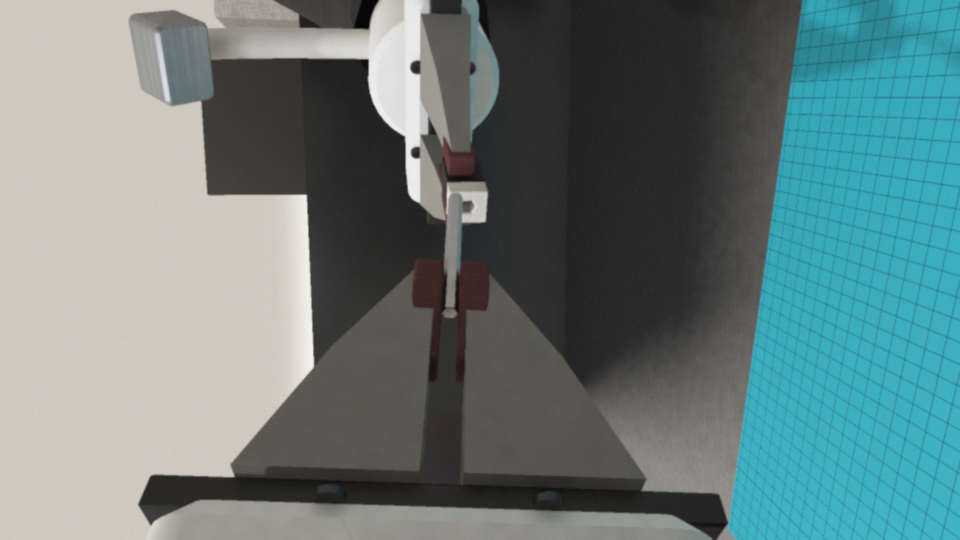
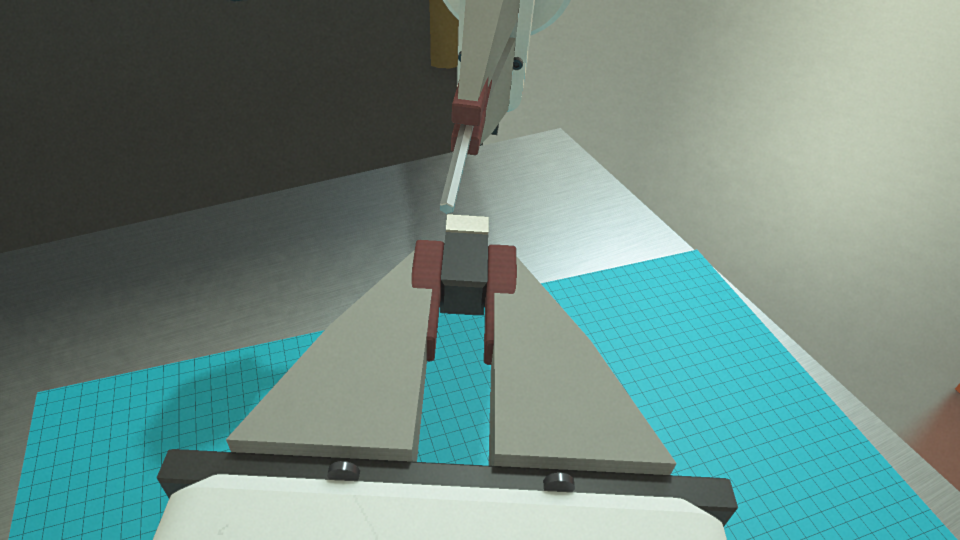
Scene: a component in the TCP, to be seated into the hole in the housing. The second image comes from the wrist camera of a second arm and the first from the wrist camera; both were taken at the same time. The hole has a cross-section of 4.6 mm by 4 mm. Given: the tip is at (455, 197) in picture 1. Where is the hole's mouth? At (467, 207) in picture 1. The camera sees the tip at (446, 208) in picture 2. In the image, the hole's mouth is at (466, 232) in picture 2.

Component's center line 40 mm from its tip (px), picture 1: (450, 297)
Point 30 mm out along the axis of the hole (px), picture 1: (482, 267)
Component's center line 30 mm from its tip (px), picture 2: (464, 134)
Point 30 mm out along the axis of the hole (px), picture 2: (471, 165)
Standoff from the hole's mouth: 4 mm
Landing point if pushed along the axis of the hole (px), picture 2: (445, 218)
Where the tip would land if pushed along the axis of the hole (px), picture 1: (454, 190)

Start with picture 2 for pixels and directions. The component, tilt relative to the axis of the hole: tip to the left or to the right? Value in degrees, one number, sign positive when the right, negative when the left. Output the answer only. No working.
-6

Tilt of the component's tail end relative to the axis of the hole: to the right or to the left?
Right

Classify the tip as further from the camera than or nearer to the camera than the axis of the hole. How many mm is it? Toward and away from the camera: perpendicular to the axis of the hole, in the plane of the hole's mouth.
Nearer, 4 mm

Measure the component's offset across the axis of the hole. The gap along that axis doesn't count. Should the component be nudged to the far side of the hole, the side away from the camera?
Yes

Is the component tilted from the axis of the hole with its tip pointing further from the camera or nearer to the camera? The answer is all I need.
Further

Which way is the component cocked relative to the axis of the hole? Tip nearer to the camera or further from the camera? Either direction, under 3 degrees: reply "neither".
Further

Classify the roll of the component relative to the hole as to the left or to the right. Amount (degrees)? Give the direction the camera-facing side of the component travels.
0 degrees

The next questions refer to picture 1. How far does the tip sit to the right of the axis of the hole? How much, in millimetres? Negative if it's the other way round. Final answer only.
-3

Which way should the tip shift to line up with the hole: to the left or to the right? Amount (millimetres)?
Right, 3 mm
